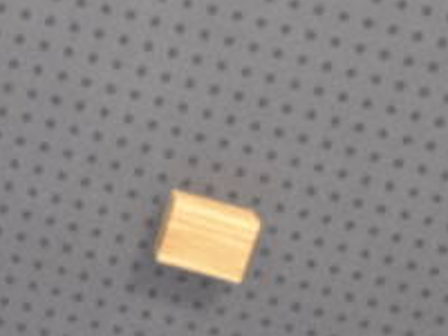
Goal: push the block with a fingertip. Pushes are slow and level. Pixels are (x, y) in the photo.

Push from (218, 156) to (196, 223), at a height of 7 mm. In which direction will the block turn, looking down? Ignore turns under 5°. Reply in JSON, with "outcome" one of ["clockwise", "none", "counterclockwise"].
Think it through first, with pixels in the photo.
In the photo, it goes mostly down.
The center of mass is at (205, 235).
The push's line passes left of the center of mass.
Pushing down, left of the center of mass, turns it counterclockwise.
Answer: {"outcome": "counterclockwise"}
